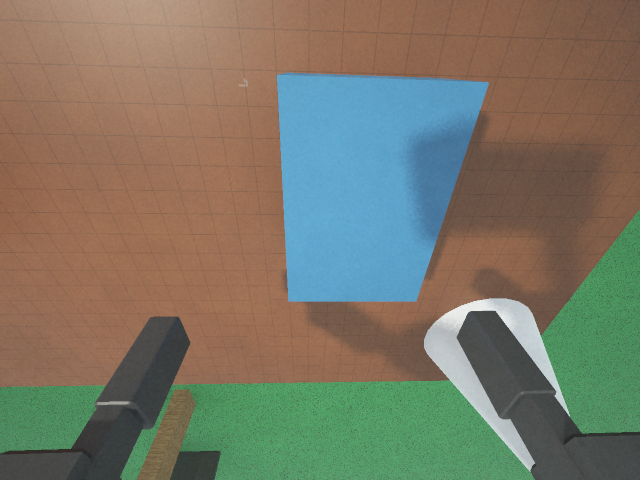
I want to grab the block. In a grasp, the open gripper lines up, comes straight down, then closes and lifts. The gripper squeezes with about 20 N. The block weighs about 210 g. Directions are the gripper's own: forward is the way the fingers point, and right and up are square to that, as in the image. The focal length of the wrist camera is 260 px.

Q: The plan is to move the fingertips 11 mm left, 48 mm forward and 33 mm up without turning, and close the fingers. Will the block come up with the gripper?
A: No.

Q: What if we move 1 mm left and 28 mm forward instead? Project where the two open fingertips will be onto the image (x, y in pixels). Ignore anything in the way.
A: [208, 279] and [430, 275]

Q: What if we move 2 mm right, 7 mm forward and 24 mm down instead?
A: [211, 352] and [441, 347]

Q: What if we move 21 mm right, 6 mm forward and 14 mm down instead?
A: [250, 339] and [491, 334]

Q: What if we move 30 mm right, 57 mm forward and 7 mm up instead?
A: [280, 232] and [469, 230]
